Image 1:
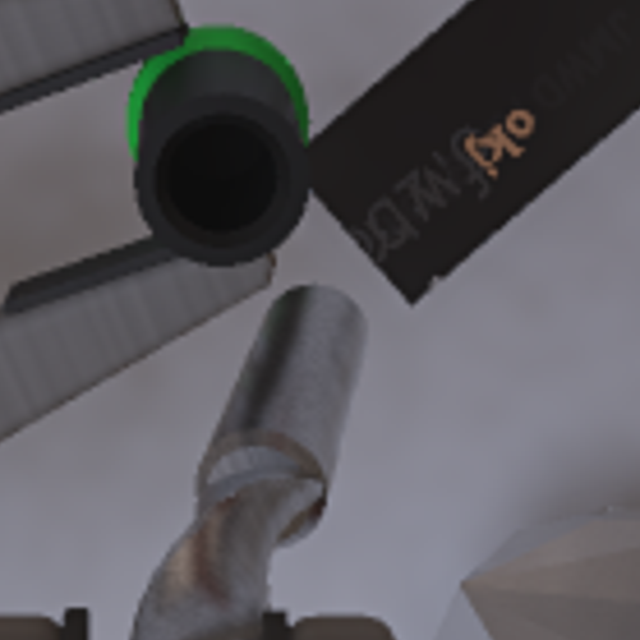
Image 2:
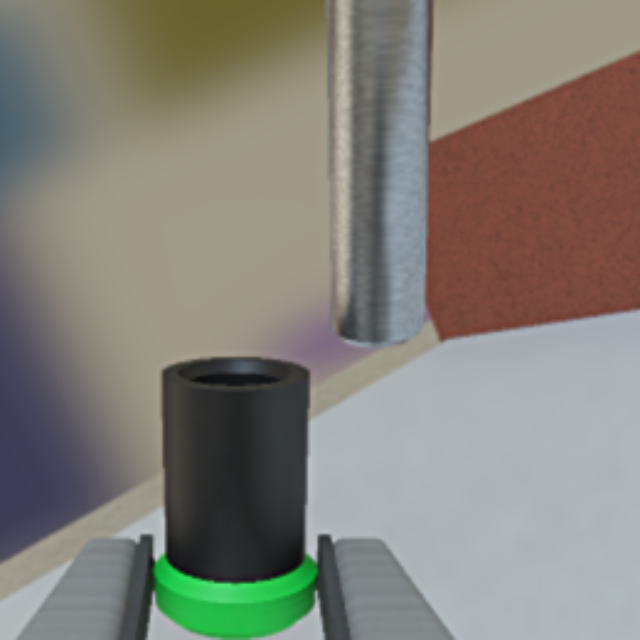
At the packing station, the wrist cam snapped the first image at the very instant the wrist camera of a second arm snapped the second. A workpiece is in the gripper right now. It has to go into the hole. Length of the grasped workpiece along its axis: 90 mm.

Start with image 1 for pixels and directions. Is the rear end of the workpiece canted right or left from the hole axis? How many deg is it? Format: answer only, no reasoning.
Left, 10°

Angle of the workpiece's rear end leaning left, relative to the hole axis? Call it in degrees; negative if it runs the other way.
10

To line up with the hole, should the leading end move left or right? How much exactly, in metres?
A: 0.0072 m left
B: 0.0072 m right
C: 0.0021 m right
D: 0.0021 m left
A

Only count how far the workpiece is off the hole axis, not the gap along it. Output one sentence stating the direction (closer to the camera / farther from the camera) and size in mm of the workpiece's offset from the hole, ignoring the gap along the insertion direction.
The workpiece is 16.0 mm farther from the camera.

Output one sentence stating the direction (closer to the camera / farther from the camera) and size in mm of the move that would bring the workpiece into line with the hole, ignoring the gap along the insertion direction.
Move it 16.0 mm closer to the camera.
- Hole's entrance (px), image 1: (222, 181)
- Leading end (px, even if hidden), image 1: (316, 332)
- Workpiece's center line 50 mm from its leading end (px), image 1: (241, 546)
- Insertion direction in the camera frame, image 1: [-0.02, -0.41, 0.91]
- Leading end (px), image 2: (377, 334)
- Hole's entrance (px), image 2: (235, 372)
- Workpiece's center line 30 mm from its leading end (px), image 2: (379, 68)
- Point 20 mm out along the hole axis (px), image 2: (235, 197)
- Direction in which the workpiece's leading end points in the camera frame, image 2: [0.06, 0.88, 0.48]
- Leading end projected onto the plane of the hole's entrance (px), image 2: (375, 365)
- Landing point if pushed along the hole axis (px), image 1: (313, 320)

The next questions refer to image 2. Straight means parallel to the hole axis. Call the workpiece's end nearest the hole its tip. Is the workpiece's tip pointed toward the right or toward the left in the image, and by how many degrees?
Toward the right, 3°

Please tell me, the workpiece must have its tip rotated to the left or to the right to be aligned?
To the left.
